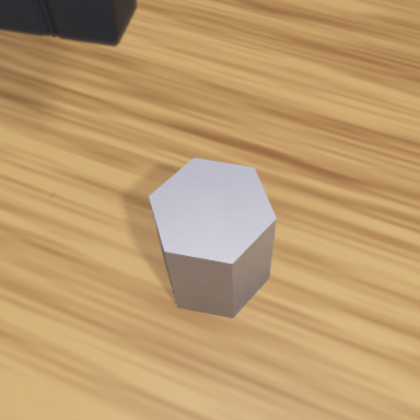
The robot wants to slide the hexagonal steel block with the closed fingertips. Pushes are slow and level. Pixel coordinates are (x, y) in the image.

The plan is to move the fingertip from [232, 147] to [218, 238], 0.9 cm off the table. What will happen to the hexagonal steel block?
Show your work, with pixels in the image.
In the image, it goes mostly down.
The center of mass is at [214, 240]. Projected to the push's height, it's at [215, 256].
The push's line passes through the center of mass.
Pushing down, through the center of mass, slides it with almost no turn.
Answer: It slides along with almost no turn.
